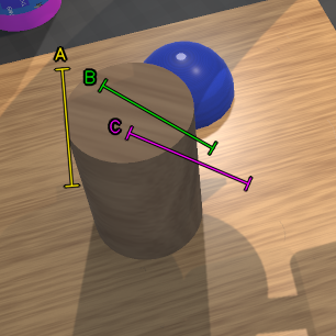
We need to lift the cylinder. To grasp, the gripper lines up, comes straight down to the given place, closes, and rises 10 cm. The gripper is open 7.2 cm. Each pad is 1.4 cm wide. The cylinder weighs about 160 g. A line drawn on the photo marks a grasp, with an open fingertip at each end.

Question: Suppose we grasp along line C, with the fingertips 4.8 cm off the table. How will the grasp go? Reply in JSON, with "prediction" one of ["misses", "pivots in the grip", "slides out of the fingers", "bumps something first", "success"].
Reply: {"prediction": "bumps something first"}
